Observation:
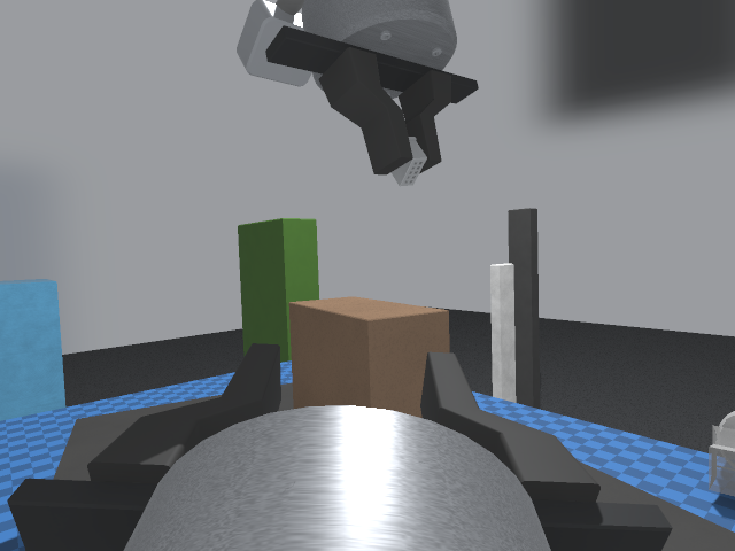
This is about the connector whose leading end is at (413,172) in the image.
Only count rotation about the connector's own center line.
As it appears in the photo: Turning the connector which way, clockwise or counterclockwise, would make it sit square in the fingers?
clockwise

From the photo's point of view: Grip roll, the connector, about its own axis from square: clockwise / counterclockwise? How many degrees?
counterclockwise, 10°

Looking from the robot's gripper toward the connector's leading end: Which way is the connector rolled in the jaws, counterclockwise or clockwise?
clockwise

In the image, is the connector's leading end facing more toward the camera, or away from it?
toward
